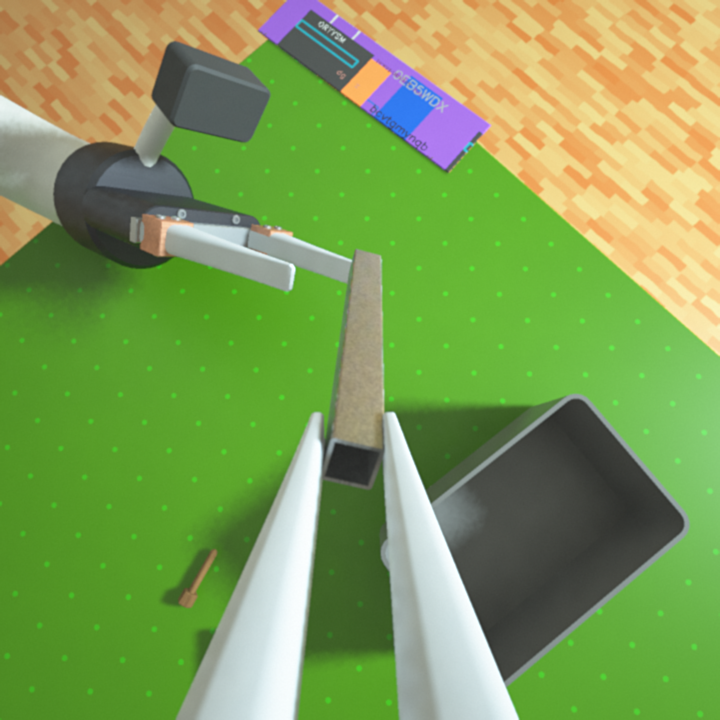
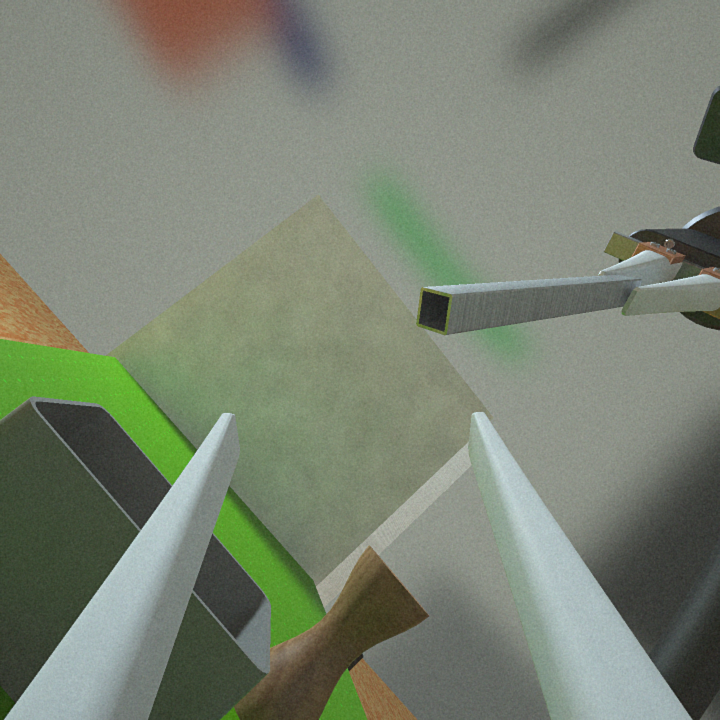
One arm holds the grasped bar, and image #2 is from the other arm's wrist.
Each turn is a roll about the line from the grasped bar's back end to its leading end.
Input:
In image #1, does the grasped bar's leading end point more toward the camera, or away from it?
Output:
Away
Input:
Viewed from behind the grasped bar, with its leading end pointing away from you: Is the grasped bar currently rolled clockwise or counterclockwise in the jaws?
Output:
Clockwise
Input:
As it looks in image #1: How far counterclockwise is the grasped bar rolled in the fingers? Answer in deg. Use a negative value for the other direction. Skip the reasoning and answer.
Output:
-15
